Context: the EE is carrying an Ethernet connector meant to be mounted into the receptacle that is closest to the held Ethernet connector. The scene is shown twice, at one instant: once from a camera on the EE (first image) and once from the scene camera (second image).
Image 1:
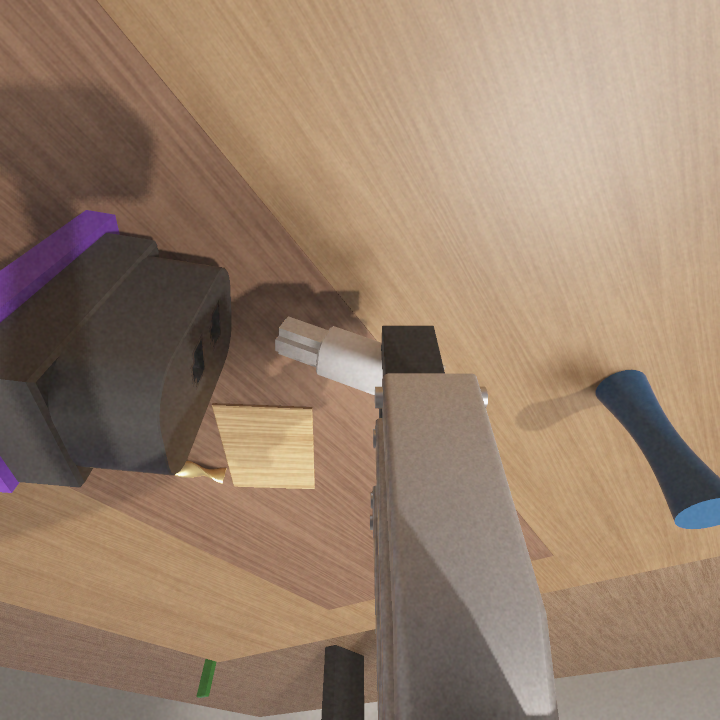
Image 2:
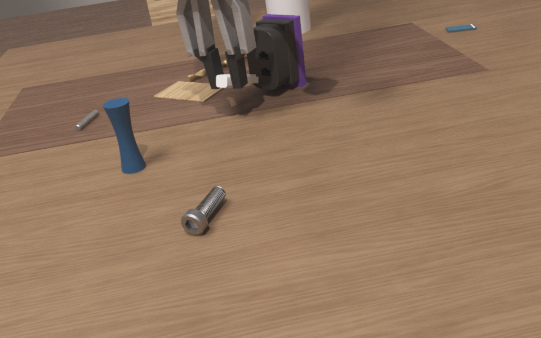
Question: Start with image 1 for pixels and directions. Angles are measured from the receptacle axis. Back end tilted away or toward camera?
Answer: toward
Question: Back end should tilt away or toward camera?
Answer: away
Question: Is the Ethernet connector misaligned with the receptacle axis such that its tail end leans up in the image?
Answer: no
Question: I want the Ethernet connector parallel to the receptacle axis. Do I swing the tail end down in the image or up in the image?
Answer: up
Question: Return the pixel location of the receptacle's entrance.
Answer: (216, 325)
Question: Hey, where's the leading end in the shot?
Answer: (282, 335)
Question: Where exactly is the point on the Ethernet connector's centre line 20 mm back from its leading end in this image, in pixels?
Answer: (338, 354)
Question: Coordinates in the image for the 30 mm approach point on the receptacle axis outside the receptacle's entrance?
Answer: (307, 338)
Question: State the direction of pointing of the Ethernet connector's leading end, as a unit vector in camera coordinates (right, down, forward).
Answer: [-0.93, -0.33, 0.13]
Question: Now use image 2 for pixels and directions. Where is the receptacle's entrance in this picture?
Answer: (265, 72)
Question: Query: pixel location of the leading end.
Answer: (254, 79)
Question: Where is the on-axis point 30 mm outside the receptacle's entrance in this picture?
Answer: (249, 82)
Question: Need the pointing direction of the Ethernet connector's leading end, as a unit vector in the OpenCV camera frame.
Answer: [0.58, -0.16, 0.80]
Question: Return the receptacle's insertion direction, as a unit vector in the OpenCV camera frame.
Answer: [0.57, -0.46, 0.68]
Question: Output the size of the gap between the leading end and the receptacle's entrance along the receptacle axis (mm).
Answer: 21.7
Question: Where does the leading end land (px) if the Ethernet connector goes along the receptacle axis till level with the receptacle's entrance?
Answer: (265, 72)
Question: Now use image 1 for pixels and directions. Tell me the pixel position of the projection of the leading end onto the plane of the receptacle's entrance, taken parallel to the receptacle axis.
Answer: (215, 325)
